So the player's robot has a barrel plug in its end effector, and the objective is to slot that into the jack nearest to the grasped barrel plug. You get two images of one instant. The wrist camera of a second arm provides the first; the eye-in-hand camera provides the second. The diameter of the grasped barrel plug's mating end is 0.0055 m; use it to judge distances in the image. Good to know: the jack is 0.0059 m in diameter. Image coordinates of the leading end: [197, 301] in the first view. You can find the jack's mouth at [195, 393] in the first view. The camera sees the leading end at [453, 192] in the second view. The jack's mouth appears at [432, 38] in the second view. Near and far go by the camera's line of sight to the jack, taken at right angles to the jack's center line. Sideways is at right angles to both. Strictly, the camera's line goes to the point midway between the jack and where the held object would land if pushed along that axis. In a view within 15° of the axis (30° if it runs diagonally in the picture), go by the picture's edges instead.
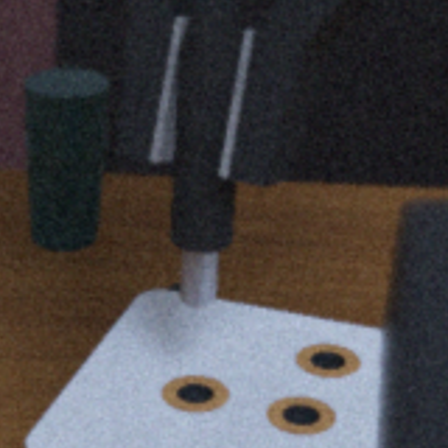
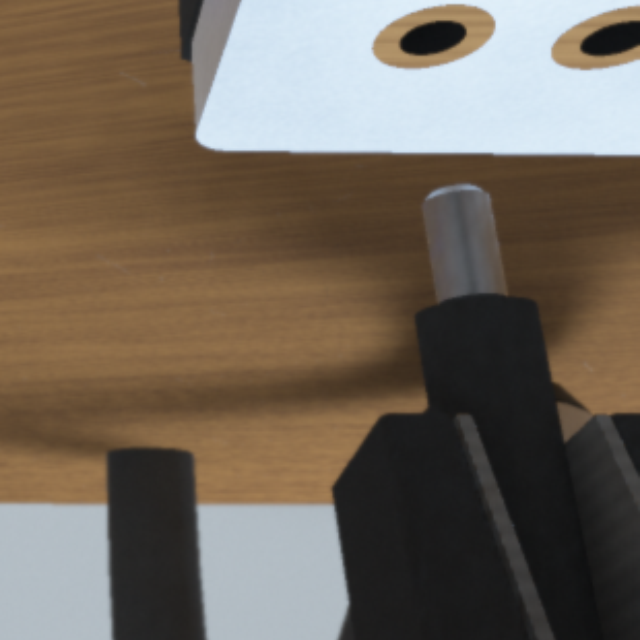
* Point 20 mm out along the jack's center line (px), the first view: [200, 276]
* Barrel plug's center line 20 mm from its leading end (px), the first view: [204, 183]
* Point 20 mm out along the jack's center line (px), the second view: [464, 230]
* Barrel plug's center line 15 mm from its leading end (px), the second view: [482, 356]
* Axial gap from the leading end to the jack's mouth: 16 mm
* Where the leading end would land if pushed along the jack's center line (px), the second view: [429, 41]
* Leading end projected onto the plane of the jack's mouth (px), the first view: [193, 395]
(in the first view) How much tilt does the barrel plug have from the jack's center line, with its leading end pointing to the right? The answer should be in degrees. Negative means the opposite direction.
-1
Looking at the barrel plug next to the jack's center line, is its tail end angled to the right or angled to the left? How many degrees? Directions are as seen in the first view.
1 degree right
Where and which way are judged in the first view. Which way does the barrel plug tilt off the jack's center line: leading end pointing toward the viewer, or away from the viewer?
Away
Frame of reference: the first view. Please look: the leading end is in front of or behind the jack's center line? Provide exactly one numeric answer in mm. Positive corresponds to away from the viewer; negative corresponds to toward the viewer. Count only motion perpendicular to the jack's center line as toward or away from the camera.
-1
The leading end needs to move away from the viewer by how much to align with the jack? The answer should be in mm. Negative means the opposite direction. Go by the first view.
+1
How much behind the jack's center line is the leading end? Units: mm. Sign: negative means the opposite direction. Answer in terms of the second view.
+1
